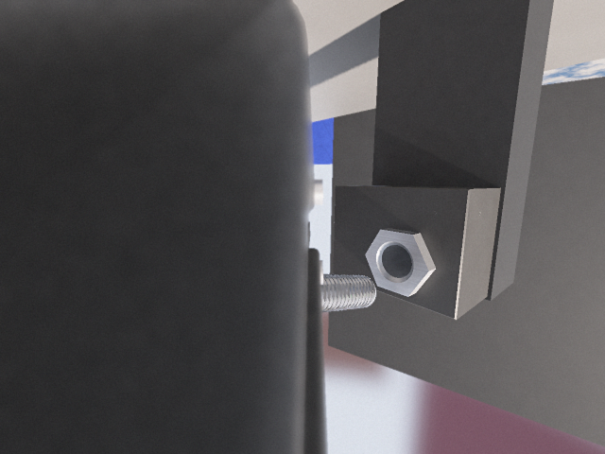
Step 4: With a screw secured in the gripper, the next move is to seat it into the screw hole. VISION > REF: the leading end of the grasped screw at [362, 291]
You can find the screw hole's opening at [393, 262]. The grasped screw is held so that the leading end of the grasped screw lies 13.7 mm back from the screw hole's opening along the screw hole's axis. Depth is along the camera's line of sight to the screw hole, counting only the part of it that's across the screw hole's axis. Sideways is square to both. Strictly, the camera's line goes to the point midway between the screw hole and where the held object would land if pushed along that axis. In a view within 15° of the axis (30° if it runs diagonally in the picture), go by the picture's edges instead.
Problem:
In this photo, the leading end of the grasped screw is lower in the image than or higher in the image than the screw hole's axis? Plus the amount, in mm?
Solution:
8.0 mm lower

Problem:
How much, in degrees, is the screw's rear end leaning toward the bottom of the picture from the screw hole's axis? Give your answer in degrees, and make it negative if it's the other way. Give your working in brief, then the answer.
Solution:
Tip at [362, 291]
30 mm back along its center line: [323, 292]
If it were straight, that would be at [318, 308]
The difference has a component of 13.4 px toward the top of the picture
At about 2.44 px/mm, that's 13.4 / 2.44 = 5.5 mm
Its rear end leans asin(5.5 / 30) = 11° that way, so its tip points toward the bottom of the picture
Answer: -11

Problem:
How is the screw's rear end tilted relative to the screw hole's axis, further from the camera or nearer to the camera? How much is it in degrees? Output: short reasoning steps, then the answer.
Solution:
If it were straight, the screw would be seen about 42° from end-on
It's seen about 33° from end-on
Its rear end leans 42 - 33 = 9° nearer to the camera, so its tip points further from the camera
Answer: 9° nearer

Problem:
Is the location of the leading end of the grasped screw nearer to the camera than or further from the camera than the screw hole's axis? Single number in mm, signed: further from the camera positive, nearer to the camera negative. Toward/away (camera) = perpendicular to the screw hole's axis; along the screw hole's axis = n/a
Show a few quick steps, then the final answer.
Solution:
Tip at [362, 291], screw hole at [393, 262]
Gap along the axis ≈ 13.7 mm
Pushed straight in, it lands at [379, 284]
Its miss has a component of 22.4 px further from the camera
Scale that way ≈ 1.6 px/mm
Offset = 22.4 / 1.6 = 14.0 mm
Answer: 14.0
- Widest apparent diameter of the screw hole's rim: 35 px
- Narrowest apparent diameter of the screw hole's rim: 29 px
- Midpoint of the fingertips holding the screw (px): [299, 273]
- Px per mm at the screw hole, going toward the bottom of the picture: 2.1
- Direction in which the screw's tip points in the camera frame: [0.71, 0.14, 0.69]
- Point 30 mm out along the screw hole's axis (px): [354, 274]
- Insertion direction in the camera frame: [0.77, -0.10, 0.63]
